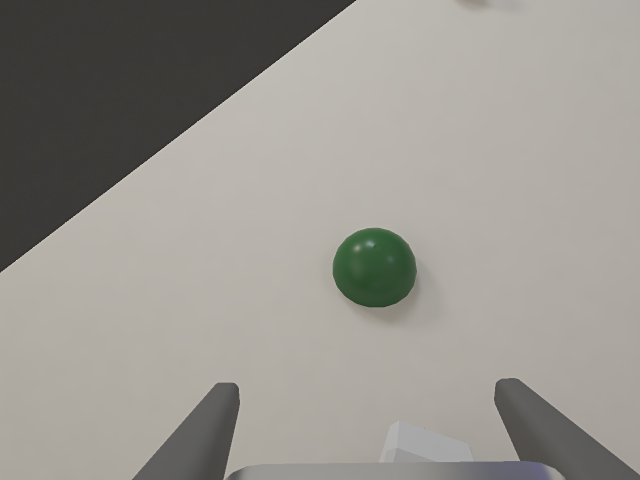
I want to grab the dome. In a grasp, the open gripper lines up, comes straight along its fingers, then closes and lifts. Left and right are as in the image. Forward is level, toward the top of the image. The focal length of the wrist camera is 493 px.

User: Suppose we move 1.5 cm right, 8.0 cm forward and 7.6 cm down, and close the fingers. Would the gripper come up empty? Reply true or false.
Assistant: true
